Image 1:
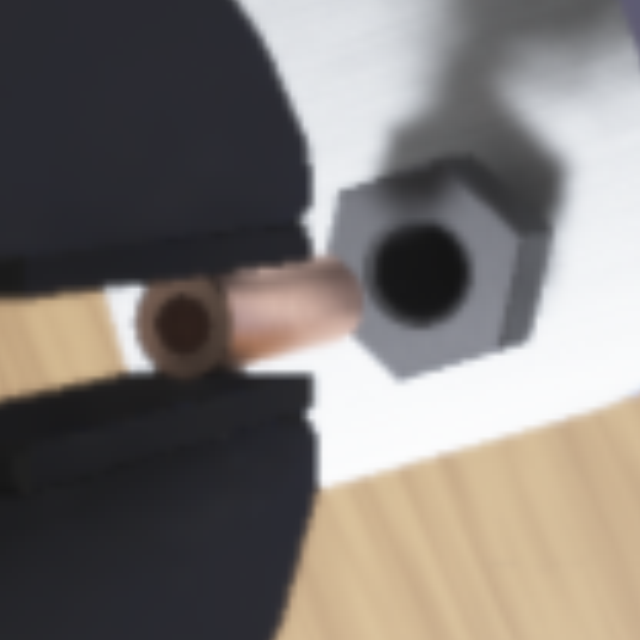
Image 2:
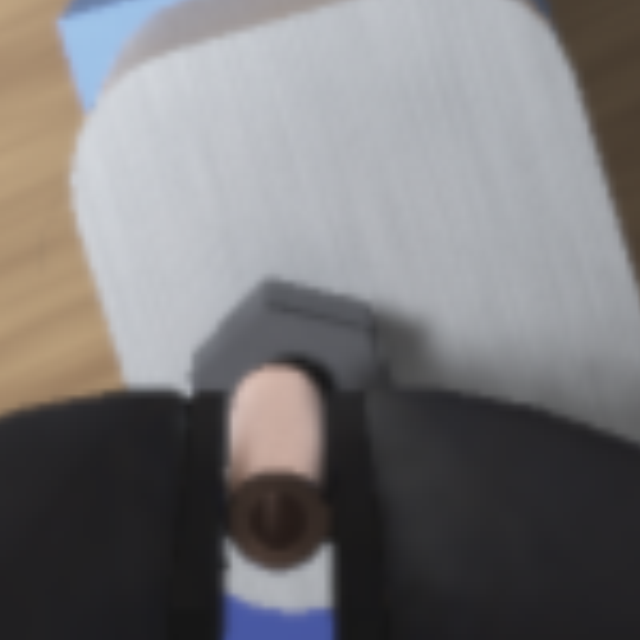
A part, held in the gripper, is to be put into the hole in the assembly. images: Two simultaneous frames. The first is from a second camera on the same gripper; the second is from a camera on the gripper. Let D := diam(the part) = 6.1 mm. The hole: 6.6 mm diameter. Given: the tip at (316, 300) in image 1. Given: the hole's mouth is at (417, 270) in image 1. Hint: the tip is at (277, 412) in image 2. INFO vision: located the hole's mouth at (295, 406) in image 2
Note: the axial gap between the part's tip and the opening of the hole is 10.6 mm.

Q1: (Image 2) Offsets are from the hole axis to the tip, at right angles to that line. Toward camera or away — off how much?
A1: 3.0 mm toward the camera.
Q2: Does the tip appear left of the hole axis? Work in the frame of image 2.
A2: yes
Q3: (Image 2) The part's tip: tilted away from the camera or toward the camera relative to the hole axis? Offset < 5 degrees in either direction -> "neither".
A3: neither
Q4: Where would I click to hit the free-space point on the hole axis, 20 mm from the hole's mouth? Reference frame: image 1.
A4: (304, 294)
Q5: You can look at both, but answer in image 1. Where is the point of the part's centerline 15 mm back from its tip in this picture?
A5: (218, 318)
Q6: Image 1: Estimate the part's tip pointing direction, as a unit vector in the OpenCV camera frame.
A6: [0.37, 0.02, 0.93]
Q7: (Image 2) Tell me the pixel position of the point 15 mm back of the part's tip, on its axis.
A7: (277, 492)
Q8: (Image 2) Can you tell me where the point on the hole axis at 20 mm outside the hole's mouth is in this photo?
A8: (294, 508)
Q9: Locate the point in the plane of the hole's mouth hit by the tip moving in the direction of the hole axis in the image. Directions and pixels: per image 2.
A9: (279, 364)
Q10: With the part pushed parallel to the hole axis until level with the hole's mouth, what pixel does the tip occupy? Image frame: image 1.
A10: (375, 287)
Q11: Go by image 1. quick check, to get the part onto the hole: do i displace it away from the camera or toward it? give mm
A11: toward the camera, 3.2 mm
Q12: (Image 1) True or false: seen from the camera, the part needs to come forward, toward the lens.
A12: True
